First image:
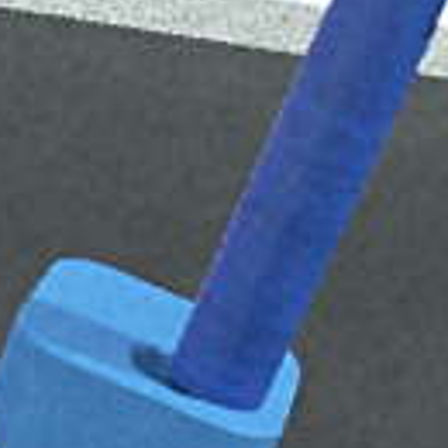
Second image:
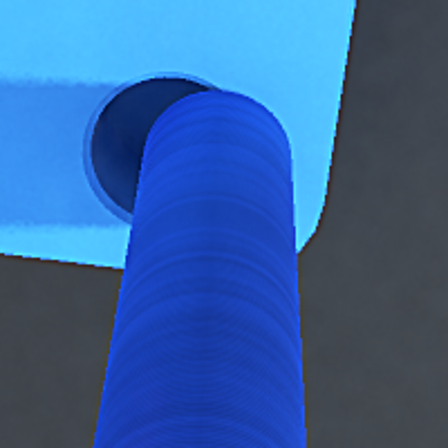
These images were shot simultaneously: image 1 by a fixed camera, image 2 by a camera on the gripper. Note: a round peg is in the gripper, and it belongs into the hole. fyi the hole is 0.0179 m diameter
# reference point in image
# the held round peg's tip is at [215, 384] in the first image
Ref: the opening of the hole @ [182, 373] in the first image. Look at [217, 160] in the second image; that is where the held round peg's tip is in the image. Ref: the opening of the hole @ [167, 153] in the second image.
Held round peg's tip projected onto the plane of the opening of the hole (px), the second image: [217, 158]
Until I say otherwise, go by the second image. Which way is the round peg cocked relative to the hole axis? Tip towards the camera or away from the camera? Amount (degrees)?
Towards, 2°
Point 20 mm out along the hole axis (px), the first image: [228, 267]
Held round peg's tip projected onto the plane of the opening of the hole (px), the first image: [214, 387]
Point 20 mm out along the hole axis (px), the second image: [157, 220]
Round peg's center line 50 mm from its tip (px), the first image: [336, 117]
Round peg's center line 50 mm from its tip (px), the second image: [204, 379]
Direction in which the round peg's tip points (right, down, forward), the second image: [-0.02, -0.27, 0.96]
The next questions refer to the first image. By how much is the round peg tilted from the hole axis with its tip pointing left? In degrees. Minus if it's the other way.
0
